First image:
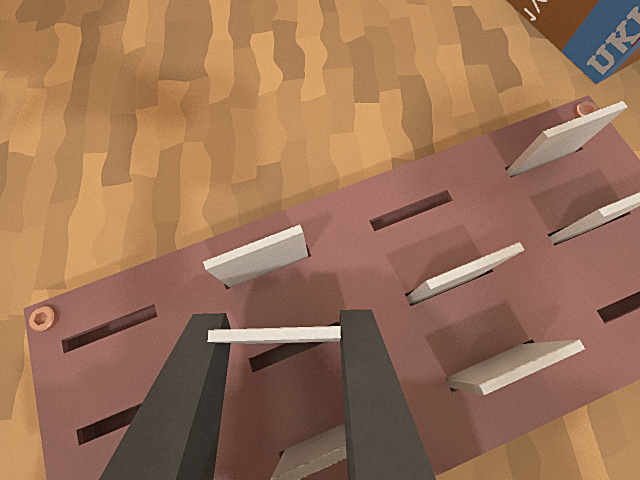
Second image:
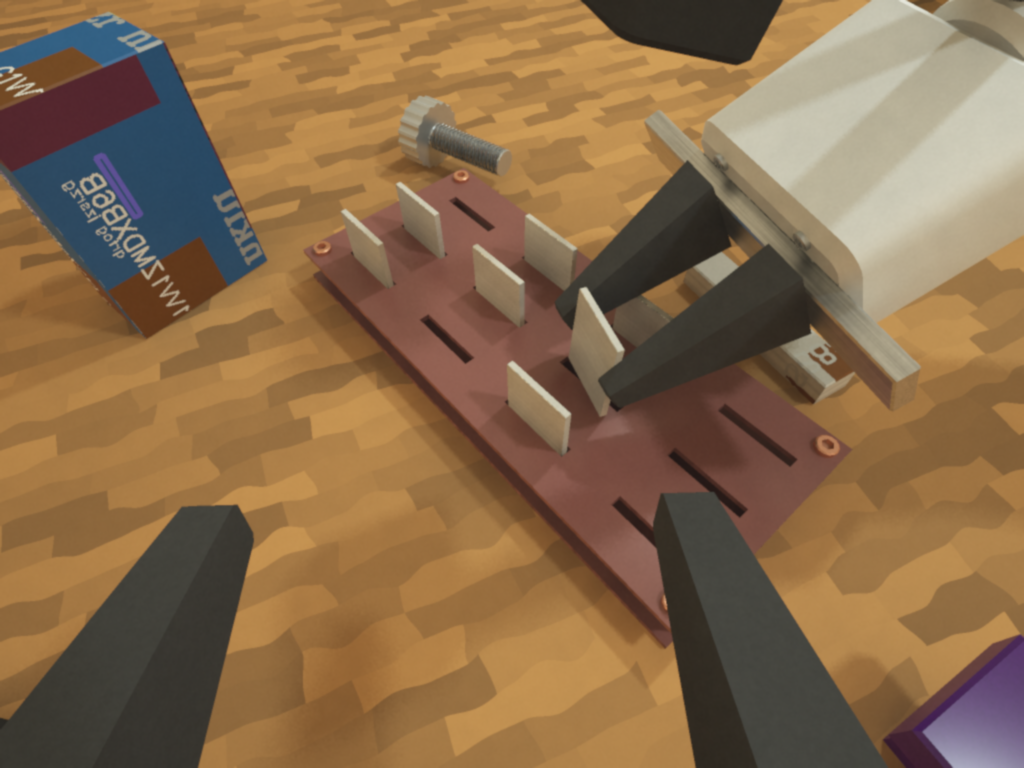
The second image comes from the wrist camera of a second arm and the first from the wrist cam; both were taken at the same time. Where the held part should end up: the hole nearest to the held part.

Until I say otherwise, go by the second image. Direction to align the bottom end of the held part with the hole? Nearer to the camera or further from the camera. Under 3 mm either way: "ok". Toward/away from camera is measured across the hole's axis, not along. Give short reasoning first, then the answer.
Leading end at [586, 385], hole at [591, 383]
Gap along the axis ≈ 0.4 mm
Pushed straight in, it lands at [586, 386]
Its miss has a component of 4.0 px nearer to the camera
Scale that way ≈ 2.56 px/mm
Offset = 4.0 / 2.56 = 1.6 mm
Final answer: ok
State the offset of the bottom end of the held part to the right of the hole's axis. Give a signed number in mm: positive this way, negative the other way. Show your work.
Leading end at [586, 385], hole at [591, 383]
Gap along the axis ≈ 0.4 mm
Pushed straight in, it lands at [586, 386]
Its miss has a component of 4.5 px to the left
Scale that way ≈ 3.19 px/mm
Offset = 4.5 / 3.19 = 1.4 mm
Final answer: -1.4
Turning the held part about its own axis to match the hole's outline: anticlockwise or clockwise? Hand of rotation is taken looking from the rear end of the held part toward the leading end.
anticlockwise
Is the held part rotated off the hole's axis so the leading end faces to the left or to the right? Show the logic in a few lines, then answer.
Leading end at [586, 385]
30 mm back along its center line: [600, 322]
If it were straight, that would be at [596, 322]
The difference has a component of 3.9 px to the right
At about 3.7 px/mm, that's 3.9 / 3.7 = 1.1 mm
Its rear end leans asin(1.1 / 30) = 2° that way, so its leading end points to the left
Final answer: left
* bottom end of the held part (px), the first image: [293, 338]
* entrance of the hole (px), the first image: [296, 346]
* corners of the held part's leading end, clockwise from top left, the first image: [248, 335], [339, 333], [339, 341], [248, 343]
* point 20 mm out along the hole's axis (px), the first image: [287, 342]
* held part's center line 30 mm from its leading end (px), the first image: [275, 334]
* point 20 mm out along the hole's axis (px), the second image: [598, 342]
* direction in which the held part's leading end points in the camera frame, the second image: [-0.02, 0.58, 0.82]
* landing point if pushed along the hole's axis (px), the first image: [293, 338]
